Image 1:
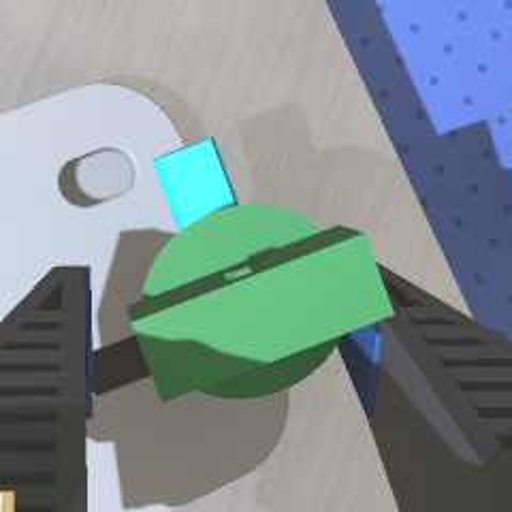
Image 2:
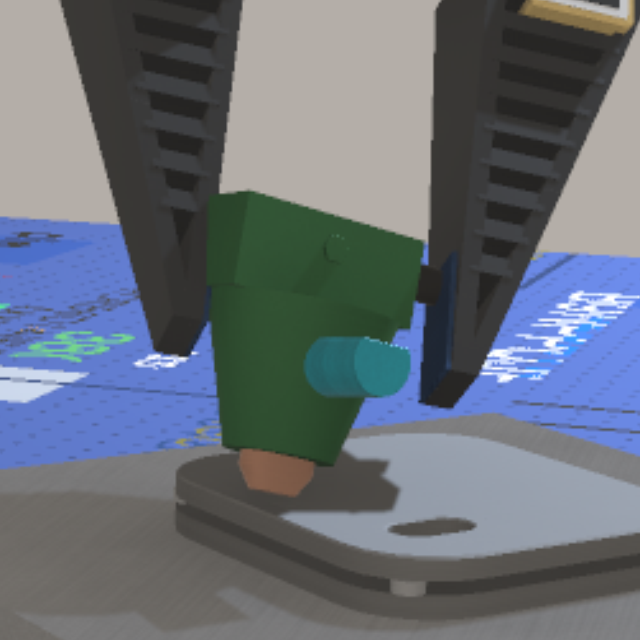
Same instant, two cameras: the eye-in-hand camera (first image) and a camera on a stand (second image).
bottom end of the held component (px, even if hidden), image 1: (220, 277)
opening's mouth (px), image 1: (98, 176)
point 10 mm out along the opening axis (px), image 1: (111, 161)
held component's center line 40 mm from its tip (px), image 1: (260, 316)
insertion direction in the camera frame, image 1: [-0.19, 0.18, 0.96]
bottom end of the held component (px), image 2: (271, 492)
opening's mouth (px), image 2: (430, 526)
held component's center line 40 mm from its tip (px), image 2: (316, 229)
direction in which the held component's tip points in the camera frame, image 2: [-0.17, 0.99, -0.02]
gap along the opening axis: 1 mm
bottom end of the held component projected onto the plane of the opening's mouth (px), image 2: (271, 501)
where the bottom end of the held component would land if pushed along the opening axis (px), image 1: (218, 278)
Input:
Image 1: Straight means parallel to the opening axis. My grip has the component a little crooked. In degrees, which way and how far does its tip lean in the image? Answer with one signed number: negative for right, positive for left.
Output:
-11°
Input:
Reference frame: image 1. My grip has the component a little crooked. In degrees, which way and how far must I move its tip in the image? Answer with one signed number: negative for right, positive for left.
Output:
11°
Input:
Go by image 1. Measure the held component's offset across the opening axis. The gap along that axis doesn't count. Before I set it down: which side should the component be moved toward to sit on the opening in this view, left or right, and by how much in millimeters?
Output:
Left, 21 millimeters
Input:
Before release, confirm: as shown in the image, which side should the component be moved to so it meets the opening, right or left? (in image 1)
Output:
Left
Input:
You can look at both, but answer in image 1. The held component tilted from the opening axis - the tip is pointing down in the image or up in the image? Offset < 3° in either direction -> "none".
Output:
up
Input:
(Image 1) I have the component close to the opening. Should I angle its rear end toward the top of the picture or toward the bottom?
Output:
Top
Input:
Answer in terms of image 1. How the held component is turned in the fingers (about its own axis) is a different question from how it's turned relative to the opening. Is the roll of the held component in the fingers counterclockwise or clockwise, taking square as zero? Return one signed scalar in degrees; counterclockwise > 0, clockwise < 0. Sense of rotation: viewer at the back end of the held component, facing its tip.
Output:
+21
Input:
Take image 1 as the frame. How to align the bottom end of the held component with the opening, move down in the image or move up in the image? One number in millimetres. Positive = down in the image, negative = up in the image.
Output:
-17
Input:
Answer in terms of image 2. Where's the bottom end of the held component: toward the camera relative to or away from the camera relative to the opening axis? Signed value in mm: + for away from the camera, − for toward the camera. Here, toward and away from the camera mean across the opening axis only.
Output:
+13
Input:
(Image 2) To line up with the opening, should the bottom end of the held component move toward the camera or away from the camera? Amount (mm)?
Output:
toward, 13 mm
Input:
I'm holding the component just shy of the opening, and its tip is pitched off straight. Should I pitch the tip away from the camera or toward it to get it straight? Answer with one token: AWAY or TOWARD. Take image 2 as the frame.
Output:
AWAY
